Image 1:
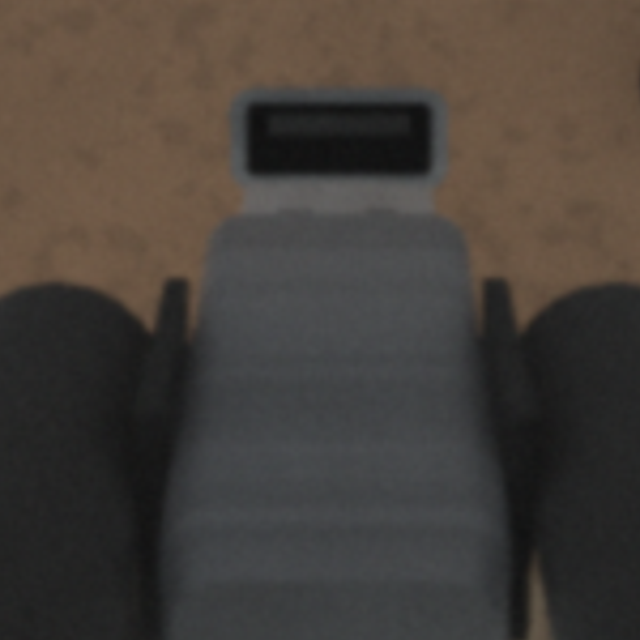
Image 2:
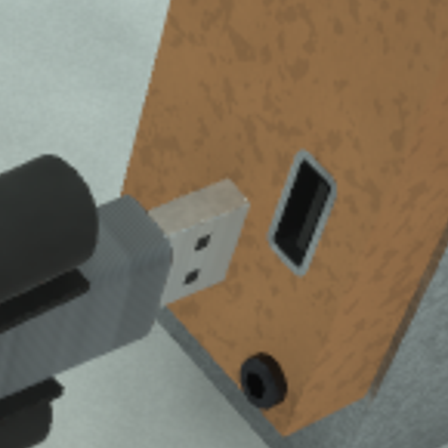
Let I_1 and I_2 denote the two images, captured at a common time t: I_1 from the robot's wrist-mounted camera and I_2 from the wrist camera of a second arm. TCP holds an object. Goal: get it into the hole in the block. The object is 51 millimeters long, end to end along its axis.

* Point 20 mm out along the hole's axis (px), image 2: [160, 280]
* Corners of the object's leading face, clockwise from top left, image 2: [229, 176], [252, 202], [225, 281], [203, 255]
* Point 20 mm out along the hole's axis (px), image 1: [339, 240]
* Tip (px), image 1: [338, 215]
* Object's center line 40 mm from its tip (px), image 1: [335, 532]
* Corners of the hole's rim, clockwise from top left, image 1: [244, 102], [433, 102], [432, 177], [245, 177]
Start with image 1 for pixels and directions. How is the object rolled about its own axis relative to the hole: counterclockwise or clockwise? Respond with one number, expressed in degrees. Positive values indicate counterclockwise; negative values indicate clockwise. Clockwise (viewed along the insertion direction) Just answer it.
0
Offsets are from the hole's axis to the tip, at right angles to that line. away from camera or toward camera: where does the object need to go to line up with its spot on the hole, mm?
toward camera, 2 mm
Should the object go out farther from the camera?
No
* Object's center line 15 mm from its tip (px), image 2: [117, 275]
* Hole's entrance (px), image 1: [338, 140]
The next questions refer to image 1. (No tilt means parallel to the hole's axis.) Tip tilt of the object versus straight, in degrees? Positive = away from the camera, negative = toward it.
-2°
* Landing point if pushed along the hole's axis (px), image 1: [338, 172]
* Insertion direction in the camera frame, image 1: [0.00, -0.37, 0.93]
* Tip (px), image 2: [227, 229]
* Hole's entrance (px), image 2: [301, 214]
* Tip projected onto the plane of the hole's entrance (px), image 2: [289, 201]
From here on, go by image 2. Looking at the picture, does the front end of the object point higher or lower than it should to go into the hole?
lower
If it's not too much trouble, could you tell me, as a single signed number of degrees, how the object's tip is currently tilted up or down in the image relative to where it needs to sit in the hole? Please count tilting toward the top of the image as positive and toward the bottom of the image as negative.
-2°
